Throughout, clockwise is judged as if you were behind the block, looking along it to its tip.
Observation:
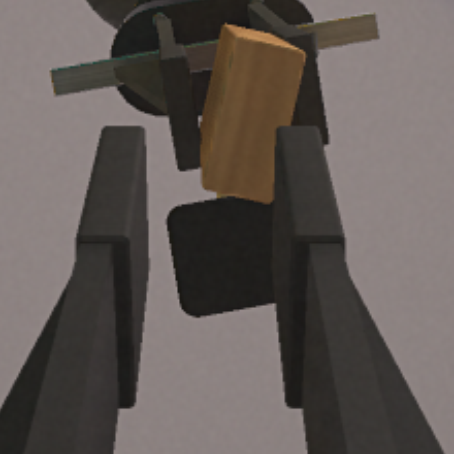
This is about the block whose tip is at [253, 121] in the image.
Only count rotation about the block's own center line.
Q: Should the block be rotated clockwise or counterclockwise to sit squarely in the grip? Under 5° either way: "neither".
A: Clockwise
